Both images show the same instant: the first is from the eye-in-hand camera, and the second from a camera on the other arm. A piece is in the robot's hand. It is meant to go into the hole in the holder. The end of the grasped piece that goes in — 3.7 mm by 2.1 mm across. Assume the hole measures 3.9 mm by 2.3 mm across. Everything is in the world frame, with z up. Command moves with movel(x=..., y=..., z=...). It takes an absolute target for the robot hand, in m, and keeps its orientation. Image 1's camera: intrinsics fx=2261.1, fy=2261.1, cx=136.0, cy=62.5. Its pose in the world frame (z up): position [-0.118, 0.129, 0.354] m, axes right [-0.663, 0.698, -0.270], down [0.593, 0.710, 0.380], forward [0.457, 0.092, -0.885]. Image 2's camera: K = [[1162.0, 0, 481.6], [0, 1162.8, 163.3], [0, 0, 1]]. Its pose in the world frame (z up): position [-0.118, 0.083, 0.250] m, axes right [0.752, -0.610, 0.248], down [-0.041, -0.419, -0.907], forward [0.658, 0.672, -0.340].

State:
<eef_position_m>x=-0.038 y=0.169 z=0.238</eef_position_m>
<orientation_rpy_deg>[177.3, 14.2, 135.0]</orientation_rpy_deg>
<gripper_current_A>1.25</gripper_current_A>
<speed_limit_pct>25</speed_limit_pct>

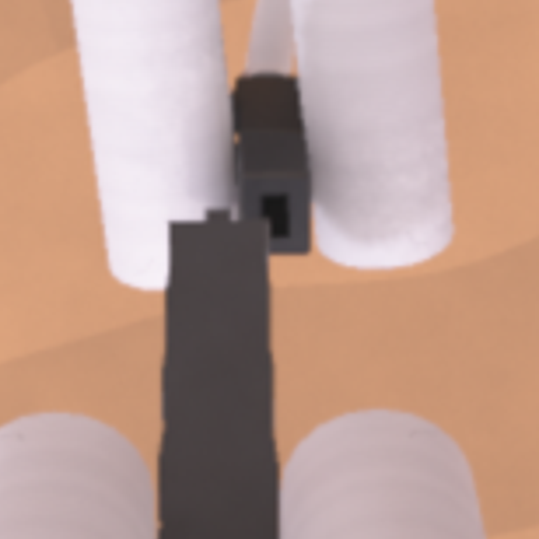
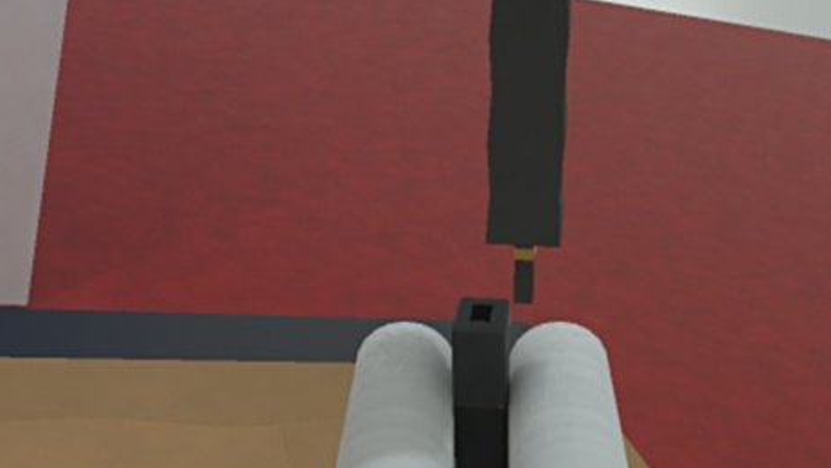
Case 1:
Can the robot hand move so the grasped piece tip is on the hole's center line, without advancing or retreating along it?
movel(x=-0.041, y=0.172, z=0.237)

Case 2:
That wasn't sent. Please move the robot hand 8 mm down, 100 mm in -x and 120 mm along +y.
movel(x=-0.138, y=0.289, z=0.230)
